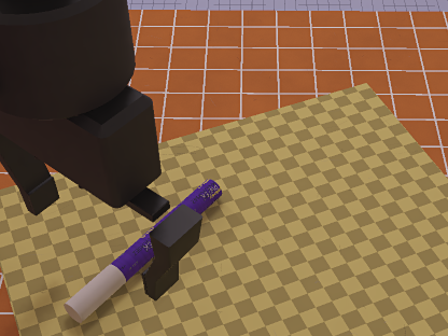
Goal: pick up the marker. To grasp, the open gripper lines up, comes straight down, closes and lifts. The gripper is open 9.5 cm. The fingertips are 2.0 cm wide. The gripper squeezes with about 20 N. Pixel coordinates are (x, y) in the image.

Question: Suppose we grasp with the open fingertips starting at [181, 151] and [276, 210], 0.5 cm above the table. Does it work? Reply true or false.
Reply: false
